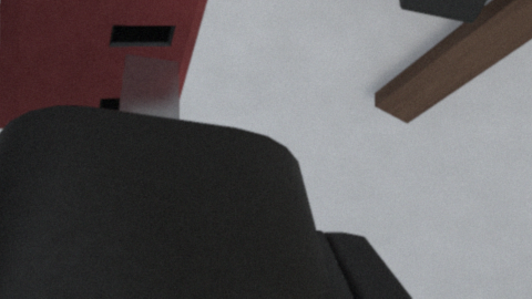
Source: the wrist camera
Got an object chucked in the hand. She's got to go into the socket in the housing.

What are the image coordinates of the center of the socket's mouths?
[134, 73]
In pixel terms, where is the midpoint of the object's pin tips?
[142, 97]
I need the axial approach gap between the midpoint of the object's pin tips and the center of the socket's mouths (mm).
4.8 mm
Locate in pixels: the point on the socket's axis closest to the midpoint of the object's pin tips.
[141, 98]
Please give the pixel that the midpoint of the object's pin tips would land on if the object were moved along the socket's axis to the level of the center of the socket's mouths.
[135, 71]
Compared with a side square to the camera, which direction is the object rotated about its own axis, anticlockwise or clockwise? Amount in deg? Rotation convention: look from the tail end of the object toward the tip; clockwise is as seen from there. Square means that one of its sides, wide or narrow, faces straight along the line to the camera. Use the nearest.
Clockwise, 7 degrees
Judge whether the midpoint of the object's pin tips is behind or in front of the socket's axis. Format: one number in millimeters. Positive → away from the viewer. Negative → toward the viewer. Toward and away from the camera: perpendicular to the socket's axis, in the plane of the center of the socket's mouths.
-0.2
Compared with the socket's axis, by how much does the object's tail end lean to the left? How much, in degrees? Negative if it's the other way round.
13
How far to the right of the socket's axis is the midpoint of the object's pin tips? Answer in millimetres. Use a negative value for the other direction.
0.1
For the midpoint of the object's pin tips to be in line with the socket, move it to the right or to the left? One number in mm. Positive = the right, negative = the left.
-0.1
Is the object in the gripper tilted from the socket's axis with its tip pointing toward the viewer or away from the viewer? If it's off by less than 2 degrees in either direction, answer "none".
Away
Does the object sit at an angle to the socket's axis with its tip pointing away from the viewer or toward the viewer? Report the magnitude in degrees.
Away, 3 degrees
